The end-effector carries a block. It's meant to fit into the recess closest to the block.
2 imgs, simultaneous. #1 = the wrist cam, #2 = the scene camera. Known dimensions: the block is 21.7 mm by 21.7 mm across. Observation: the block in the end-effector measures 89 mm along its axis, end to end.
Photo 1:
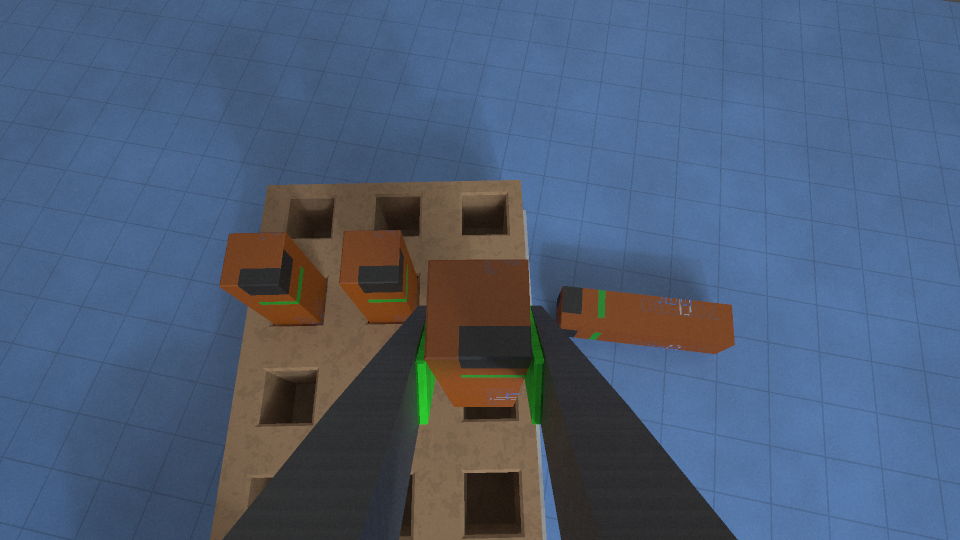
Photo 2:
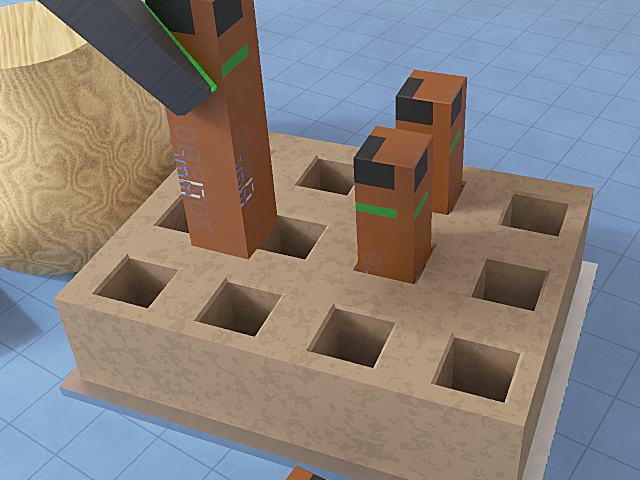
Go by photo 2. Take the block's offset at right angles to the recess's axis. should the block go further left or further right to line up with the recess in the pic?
further left
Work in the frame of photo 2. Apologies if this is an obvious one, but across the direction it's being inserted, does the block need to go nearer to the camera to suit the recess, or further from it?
nearer
